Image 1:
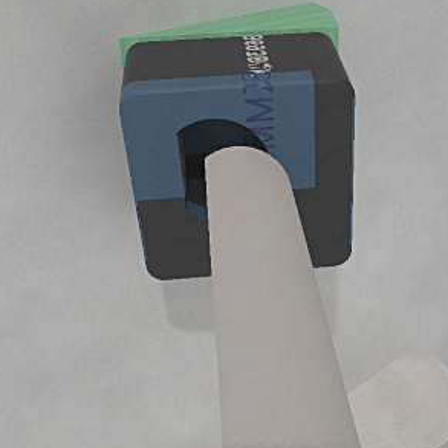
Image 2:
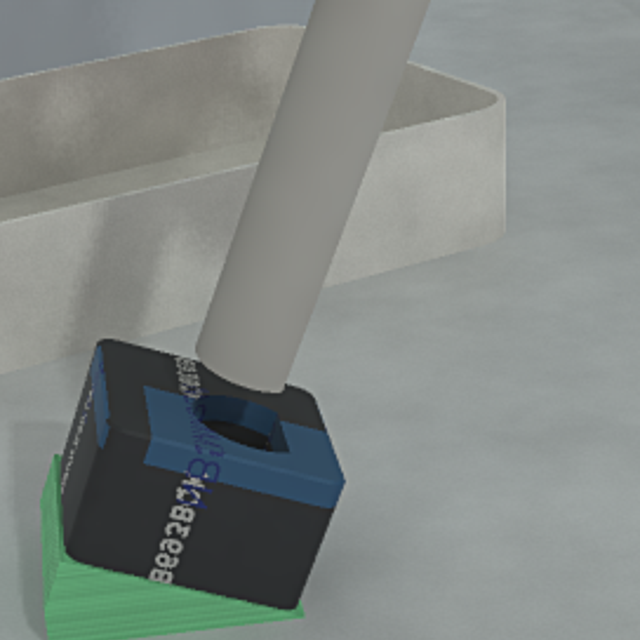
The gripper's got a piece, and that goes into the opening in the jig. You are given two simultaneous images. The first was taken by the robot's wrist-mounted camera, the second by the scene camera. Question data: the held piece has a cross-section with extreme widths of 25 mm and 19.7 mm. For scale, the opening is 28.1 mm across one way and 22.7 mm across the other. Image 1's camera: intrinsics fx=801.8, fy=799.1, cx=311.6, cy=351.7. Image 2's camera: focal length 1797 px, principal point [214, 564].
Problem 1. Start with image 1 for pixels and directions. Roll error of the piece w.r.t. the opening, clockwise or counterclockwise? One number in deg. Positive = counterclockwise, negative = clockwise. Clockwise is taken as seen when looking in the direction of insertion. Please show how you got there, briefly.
Across its tip, its midline runs from [198, 200] to [280, 192]
Matched to the opening, that would run from [198, 199] to [280, 193]
So it's rolled about 2° counterclockwise
Final answer: 2
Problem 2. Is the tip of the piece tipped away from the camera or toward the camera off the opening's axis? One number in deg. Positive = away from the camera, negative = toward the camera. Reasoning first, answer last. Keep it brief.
Tip at [239, 196]
50 mm back along its center line: [255, 307]
If it were straight, that would be at [255, 321]
The difference has a component of 13.8 px toward the camera
At about 4.17 px/mm, that's 13.8 / 4.17 = 3.3 mm
Its tail end leans asin(3.3 / 50) = 4° that way, so its tip points away from the camera
Final answer: 4
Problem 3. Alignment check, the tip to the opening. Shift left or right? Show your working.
Tip at [239, 196], opening at [216, 171]
Gap along the axis ≈ 14.0 mm
Pushed straight in, it lands at [236, 169]
Its miss has a component of 20.2 px right
Scale that way ≈ 3.96 px/mm
Offset = 20.2 / 3.96 = 5.1 mm
Final answer: Left
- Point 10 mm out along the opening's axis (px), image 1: [217, 190]
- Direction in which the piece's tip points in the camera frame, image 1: [-0.13, -0.58, 0.80]
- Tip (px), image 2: [246, 364]
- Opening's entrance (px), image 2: [248, 423]
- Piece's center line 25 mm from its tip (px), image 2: [282, 266]
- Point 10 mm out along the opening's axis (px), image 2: [262, 385]
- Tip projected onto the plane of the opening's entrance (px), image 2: [228, 418]
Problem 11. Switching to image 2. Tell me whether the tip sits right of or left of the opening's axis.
Left
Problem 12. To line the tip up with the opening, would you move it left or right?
Right
